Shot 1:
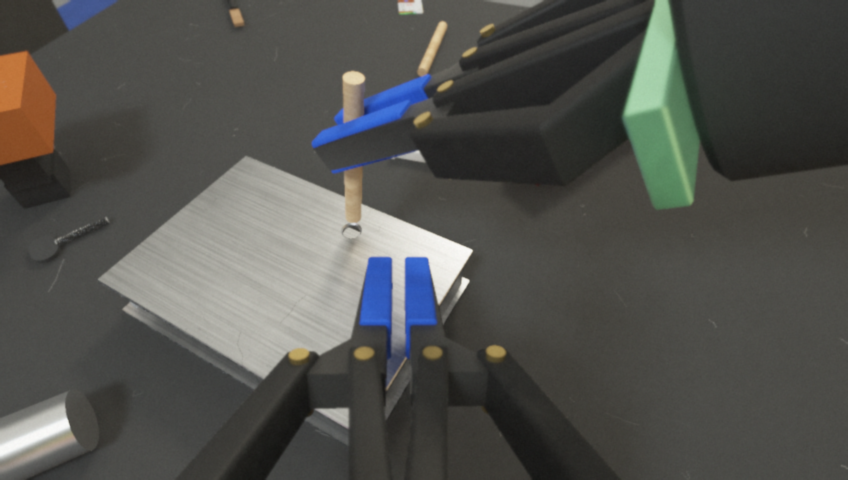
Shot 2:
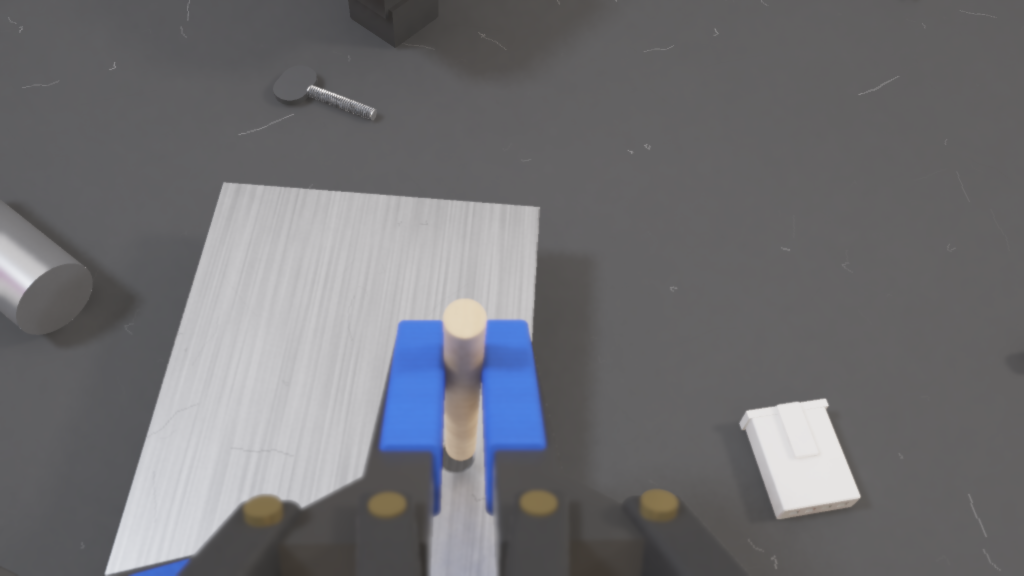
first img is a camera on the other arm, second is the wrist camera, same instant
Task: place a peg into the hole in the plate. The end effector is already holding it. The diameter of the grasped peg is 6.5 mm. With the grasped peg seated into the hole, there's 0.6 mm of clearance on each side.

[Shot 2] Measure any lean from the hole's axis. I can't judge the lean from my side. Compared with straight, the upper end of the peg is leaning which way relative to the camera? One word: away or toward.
toward
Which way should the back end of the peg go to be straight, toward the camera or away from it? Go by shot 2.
Away from the camera, by 6°.
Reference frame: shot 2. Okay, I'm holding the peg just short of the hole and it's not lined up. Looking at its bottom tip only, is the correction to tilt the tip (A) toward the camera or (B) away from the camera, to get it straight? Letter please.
A
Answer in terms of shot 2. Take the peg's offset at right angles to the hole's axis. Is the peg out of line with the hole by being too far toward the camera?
Yes
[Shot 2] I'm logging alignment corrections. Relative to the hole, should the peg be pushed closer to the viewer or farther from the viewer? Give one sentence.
It should be pushed farther from the viewer.
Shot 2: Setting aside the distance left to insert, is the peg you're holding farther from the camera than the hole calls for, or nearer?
Nearer
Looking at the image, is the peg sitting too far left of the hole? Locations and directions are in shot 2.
No
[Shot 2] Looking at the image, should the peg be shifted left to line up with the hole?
Yes
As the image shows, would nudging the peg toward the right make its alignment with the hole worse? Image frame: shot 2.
Yes
